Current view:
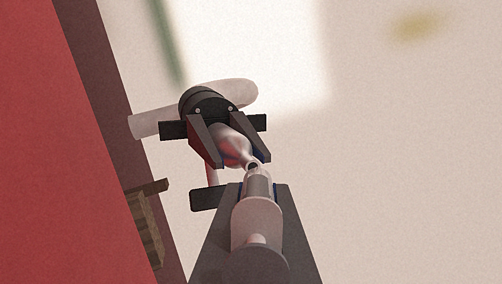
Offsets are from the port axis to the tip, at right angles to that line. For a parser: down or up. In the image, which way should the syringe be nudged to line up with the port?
down
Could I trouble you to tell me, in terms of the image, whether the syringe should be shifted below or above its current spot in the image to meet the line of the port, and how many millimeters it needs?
Below, 1.9 mm
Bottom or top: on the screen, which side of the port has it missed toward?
top
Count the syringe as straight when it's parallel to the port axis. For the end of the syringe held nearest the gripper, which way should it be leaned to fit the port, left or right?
right
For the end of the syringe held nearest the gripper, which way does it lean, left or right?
left
